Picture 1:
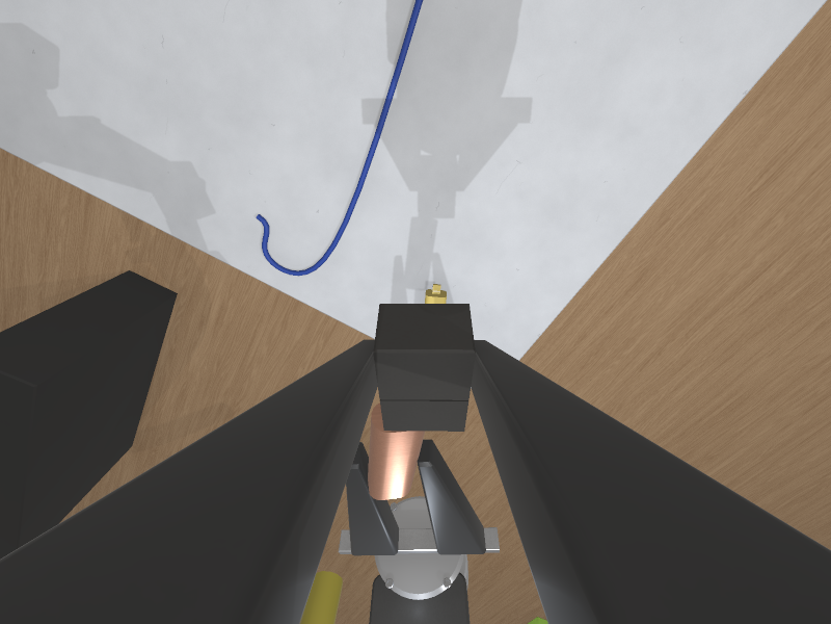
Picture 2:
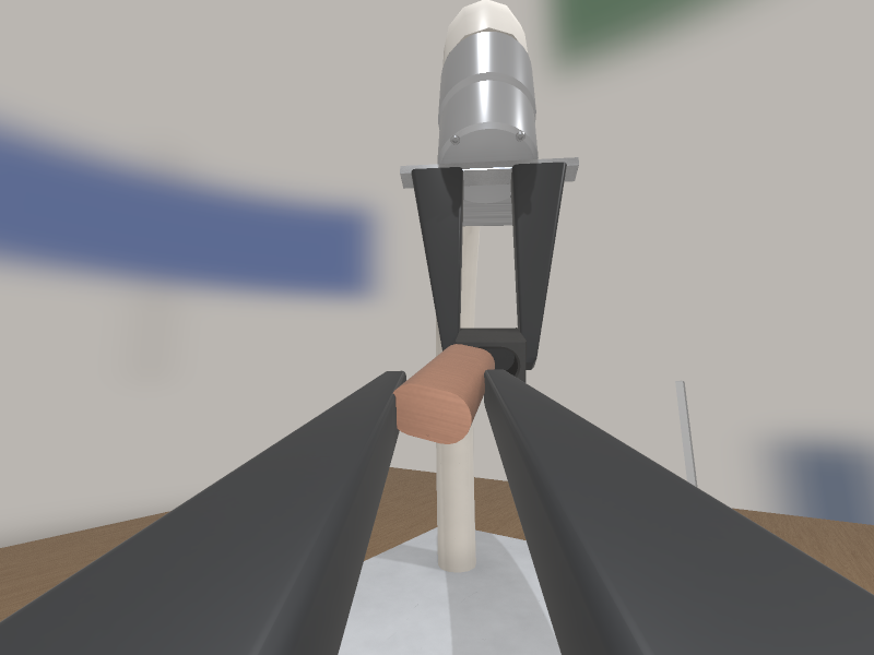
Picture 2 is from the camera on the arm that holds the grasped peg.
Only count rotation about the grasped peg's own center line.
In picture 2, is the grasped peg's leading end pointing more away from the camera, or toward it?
Away

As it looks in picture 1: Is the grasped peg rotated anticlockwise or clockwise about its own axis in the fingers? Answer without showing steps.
Anticlockwise
